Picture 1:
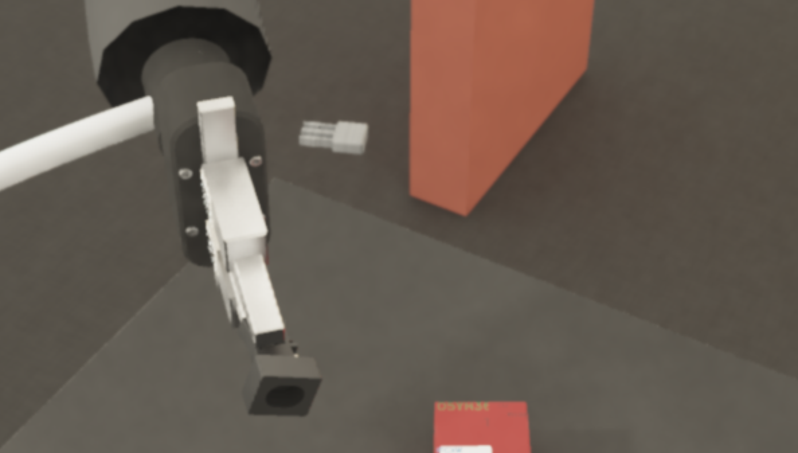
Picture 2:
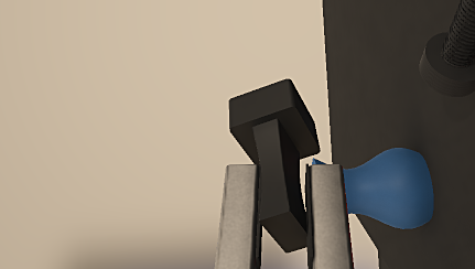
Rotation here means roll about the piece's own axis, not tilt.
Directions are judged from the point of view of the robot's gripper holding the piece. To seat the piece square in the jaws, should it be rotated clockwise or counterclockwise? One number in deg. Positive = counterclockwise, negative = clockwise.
-21
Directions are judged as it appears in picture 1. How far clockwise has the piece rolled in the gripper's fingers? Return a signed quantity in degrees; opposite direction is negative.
+21
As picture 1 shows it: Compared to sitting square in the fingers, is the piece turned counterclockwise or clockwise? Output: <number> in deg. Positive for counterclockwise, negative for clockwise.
-21
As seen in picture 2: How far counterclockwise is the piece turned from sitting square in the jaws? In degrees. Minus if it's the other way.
+21
